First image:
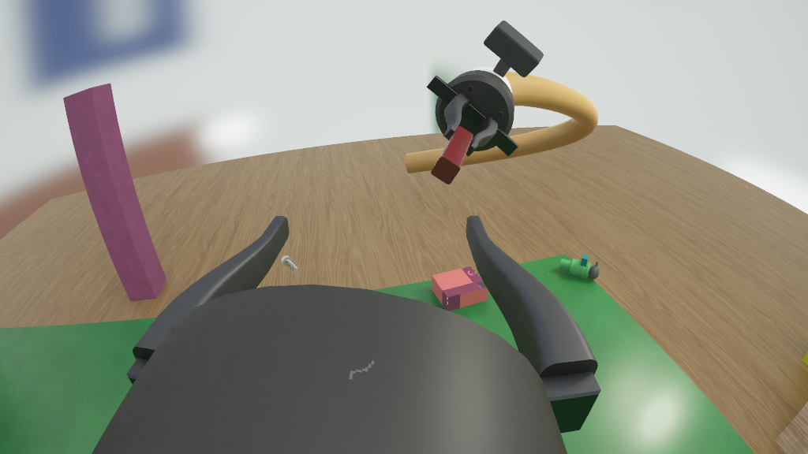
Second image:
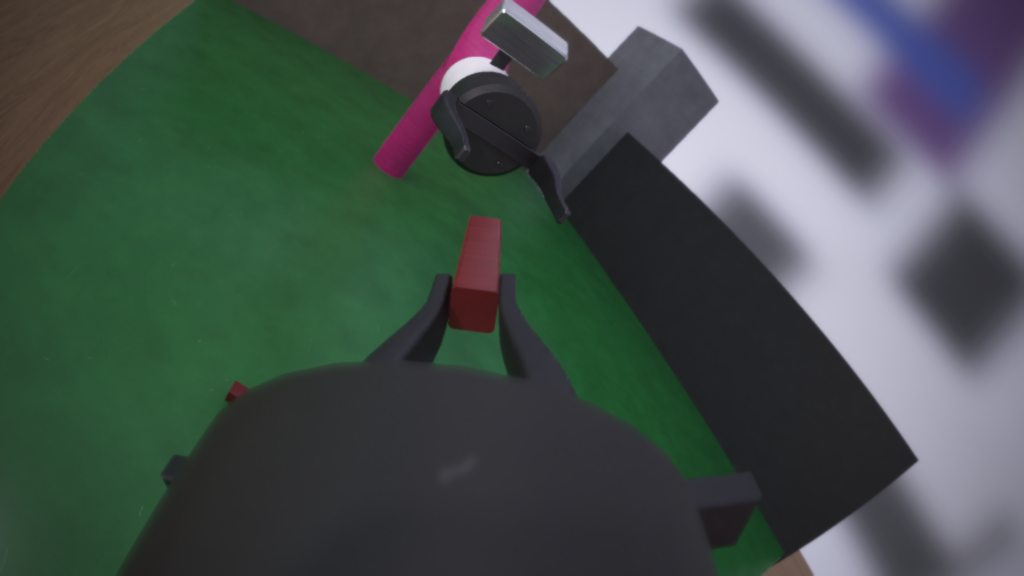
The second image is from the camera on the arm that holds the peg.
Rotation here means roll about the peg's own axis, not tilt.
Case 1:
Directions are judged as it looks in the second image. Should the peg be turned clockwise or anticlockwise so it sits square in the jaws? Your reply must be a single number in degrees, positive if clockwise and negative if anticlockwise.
-8
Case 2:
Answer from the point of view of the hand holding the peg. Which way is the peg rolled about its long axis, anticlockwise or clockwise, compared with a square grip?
clockwise
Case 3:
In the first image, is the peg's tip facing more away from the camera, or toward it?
toward
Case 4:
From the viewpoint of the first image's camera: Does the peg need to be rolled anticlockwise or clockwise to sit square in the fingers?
clockwise
